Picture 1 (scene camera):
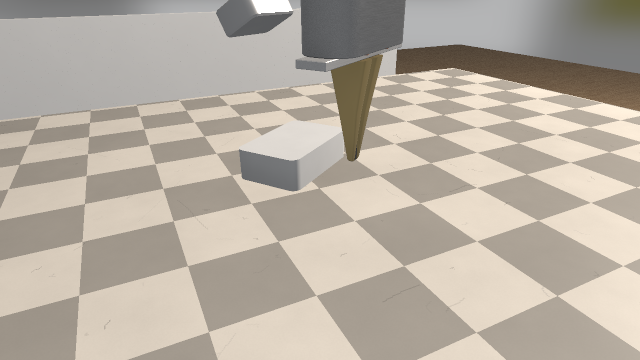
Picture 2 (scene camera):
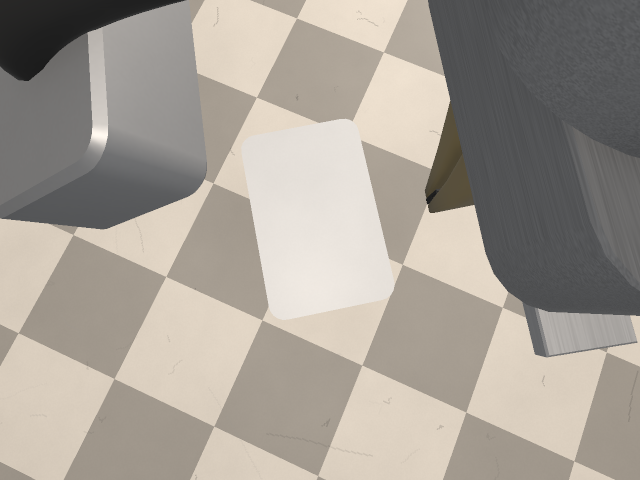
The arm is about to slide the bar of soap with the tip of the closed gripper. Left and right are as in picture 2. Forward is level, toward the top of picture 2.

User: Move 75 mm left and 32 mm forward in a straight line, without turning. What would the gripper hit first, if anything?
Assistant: The bar of soap
